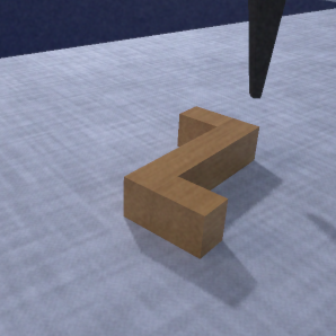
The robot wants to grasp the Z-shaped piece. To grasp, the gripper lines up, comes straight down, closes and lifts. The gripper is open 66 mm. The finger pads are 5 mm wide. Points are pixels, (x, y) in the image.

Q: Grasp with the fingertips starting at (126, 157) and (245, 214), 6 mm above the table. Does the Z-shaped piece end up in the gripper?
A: Yes
